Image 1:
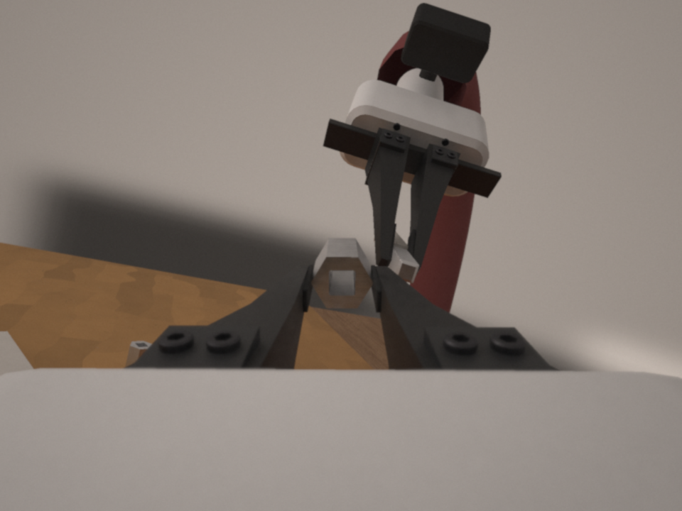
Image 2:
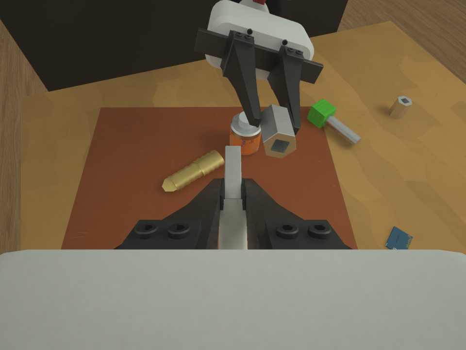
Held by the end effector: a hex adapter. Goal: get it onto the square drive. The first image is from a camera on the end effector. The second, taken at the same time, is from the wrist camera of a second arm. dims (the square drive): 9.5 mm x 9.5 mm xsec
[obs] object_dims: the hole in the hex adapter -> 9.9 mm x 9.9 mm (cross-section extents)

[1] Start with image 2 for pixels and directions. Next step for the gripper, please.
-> Tilt the hex adapter's tail end 2.4° right and 4.0° closer to the camera, pivoting on its leading end. Roll it 16.8° clockwise, as seen from its tail end. Shift the hex adapter 29.7 mm left and 5.9 mm closer to the camera. Then push it straight on.
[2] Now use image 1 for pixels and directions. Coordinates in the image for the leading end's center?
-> [342, 260]
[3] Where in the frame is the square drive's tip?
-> [406, 272]
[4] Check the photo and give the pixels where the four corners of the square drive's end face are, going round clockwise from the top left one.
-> [401, 261], [417, 266], [412, 282], [396, 277]
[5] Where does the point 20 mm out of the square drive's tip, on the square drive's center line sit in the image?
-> [413, 283]
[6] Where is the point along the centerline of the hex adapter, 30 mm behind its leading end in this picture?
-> [342, 282]
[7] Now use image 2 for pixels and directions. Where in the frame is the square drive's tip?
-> [233, 149]
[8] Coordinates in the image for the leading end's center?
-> [279, 146]
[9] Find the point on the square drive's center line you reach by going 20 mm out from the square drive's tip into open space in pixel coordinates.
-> [233, 127]
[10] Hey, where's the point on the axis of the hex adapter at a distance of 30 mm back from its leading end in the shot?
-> [273, 118]
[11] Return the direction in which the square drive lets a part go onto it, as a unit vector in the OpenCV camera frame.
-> [0.00, 0.79, -0.62]
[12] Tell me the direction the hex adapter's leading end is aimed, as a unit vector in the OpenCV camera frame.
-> [0.03, 0.74, -0.67]
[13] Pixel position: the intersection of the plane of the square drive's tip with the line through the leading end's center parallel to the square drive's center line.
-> [280, 152]
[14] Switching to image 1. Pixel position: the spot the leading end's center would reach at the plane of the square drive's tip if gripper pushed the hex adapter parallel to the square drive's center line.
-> [342, 257]
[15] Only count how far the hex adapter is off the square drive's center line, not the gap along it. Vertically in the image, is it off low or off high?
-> High
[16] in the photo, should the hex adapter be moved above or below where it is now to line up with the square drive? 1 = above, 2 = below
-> 2
